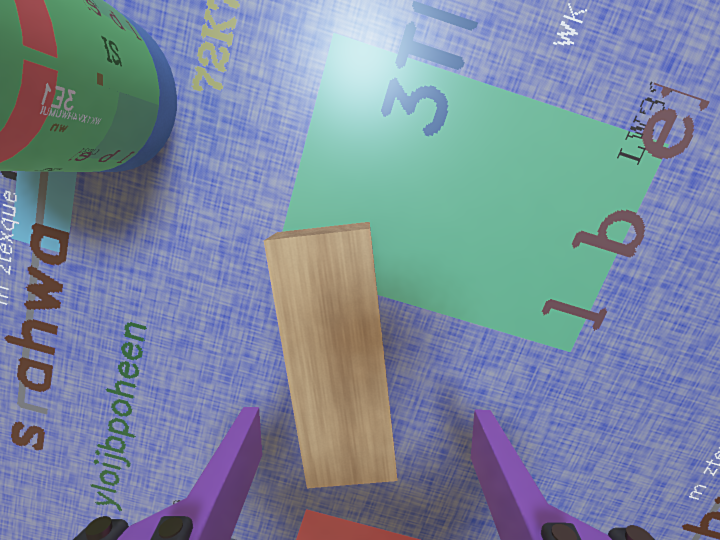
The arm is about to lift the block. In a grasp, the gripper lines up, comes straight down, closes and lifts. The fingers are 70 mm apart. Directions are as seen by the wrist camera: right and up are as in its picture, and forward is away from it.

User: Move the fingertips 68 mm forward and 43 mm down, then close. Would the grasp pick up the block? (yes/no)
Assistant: yes

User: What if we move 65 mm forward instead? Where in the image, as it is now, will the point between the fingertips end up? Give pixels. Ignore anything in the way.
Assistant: [364, 378]

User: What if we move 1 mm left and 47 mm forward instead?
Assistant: [361, 389]

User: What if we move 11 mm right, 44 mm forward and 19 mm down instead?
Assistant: [390, 434]
